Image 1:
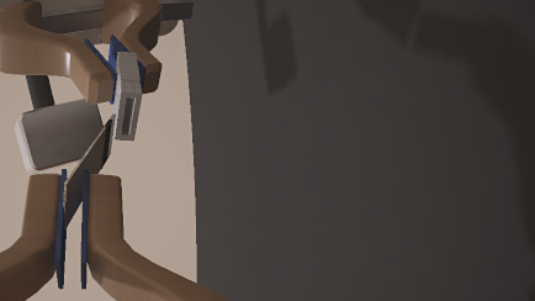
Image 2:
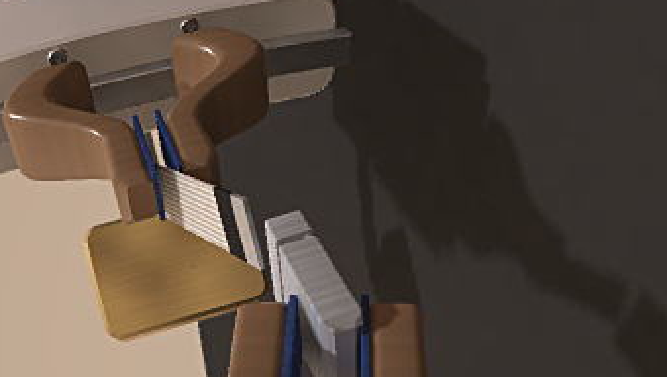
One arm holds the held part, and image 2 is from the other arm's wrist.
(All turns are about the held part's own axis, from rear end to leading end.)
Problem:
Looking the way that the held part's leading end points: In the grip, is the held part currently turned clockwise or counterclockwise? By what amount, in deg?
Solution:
clockwise, 4.4 degrees

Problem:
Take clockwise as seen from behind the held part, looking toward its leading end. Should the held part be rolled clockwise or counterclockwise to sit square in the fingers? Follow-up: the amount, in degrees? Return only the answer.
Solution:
counterclockwise, 4.4 degrees

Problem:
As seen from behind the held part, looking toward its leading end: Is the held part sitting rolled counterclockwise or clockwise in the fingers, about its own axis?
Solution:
clockwise
